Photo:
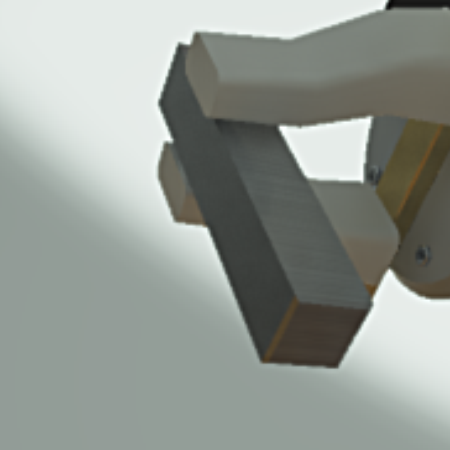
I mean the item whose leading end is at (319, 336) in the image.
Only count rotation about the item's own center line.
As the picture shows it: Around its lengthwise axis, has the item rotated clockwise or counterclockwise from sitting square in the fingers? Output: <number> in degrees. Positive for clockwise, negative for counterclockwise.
5
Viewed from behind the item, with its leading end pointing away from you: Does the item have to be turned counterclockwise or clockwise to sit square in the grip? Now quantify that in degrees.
clockwise, 5 degrees
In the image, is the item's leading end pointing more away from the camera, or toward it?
toward
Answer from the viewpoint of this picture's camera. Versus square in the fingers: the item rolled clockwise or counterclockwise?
clockwise
